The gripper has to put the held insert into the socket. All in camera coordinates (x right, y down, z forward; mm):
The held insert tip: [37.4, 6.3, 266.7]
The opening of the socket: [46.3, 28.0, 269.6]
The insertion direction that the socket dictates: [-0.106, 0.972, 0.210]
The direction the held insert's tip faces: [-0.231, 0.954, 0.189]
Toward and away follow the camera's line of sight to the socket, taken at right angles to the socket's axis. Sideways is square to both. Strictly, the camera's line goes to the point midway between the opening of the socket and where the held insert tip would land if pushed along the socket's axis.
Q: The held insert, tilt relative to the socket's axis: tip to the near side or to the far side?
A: near side

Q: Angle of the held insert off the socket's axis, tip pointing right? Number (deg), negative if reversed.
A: -7

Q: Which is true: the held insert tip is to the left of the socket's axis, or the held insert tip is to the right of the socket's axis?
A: left
